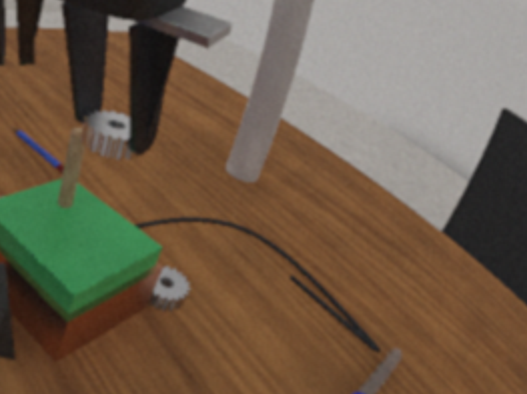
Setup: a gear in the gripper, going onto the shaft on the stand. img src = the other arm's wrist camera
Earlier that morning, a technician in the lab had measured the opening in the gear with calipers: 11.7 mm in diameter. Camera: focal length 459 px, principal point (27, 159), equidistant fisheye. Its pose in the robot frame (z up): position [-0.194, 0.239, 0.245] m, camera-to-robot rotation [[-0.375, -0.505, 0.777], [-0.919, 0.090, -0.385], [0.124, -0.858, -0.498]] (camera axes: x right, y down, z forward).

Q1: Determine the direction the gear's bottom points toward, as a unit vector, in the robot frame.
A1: [0.00, 0.00, -1.00]
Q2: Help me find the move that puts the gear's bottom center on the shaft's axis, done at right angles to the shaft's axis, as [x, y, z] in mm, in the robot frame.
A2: [30.5, 4.3, 0.0]
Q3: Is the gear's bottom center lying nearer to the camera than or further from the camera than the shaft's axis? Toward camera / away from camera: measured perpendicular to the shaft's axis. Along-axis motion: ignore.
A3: Nearer
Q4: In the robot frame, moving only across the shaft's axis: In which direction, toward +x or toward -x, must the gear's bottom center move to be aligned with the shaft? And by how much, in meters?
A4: 0.030 m +x
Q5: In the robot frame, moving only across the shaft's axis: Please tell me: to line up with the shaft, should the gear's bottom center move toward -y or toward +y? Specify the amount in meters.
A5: 0.004 m +y
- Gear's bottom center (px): (111, 144)
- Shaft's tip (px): (79, 130)
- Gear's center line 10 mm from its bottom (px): (115, 129)
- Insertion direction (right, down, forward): [-0.12, 0.86, 0.50]
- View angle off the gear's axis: 64°
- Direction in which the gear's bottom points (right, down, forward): [-0.13, 0.86, 0.50]
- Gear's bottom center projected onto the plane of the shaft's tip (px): (109, 152)
